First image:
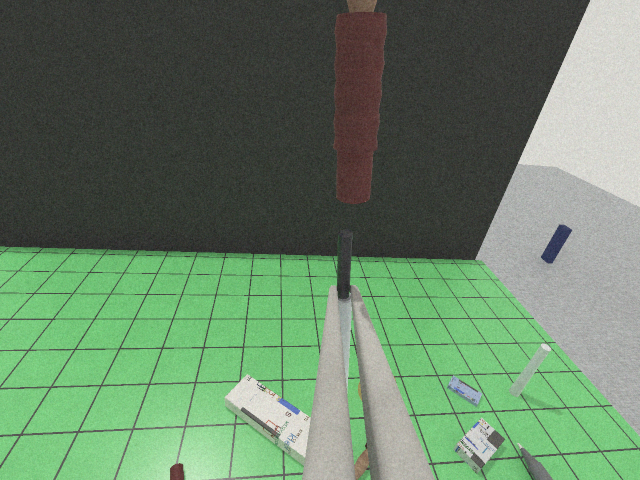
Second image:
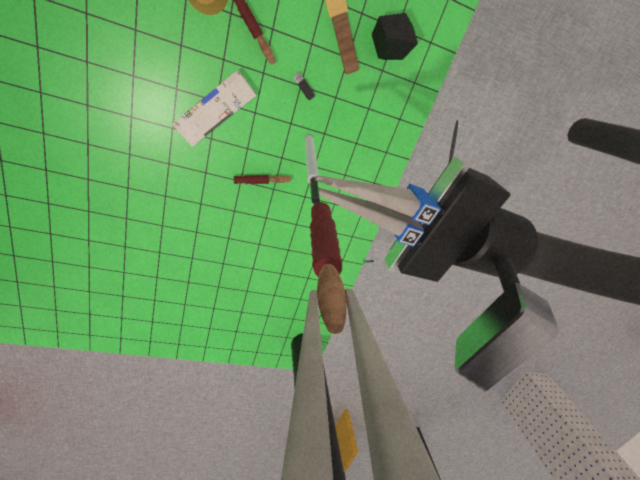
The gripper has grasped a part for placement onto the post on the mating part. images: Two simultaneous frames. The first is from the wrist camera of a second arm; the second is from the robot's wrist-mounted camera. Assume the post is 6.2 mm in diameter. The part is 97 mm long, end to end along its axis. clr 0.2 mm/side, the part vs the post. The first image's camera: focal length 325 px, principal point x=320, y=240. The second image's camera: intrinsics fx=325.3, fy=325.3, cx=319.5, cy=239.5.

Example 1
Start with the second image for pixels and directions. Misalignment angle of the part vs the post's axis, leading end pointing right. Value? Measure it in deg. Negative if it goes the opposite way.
0

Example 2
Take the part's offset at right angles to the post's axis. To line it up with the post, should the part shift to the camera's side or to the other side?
the other side

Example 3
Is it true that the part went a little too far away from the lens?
No

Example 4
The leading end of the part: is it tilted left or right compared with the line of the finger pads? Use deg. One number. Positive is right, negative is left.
0

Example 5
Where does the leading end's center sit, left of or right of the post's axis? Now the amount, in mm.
right, 2.6 mm

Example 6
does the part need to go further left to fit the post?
yes
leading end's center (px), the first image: x=353, y=197
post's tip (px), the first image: x=345, y=231
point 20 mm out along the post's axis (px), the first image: x=346, y=186
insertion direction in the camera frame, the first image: [0.01, 0.87, 0.50]
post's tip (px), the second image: x=315, y=201
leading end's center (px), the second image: x=320, y=210
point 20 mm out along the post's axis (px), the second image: x=317, y=215
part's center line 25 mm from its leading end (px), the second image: x=323, y=231
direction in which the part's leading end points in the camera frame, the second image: [-0.06, -0.58, 0.82]
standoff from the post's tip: 16.1 mm
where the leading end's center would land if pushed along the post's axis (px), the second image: x=319, y=199
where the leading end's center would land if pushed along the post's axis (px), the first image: x=351, y=233
